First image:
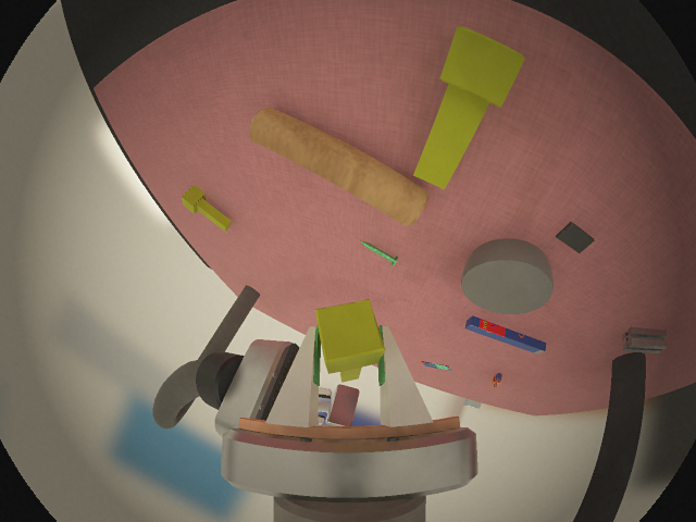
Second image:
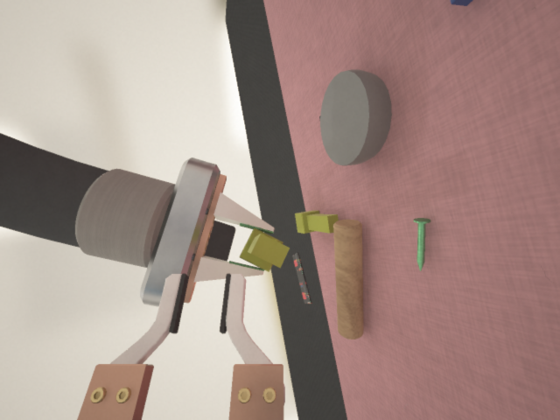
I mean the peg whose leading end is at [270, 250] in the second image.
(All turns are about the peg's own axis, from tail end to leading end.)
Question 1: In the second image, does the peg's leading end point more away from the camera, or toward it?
toward
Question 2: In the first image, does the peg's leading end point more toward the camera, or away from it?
away
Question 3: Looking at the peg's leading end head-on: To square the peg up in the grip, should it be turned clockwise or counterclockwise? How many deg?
counterclockwise, 12°
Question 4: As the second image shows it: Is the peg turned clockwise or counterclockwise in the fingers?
clockwise
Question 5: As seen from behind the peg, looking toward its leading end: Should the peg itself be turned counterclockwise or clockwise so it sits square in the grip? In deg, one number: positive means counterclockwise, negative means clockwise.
-12
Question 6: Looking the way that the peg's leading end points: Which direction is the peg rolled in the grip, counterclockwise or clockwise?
counterclockwise
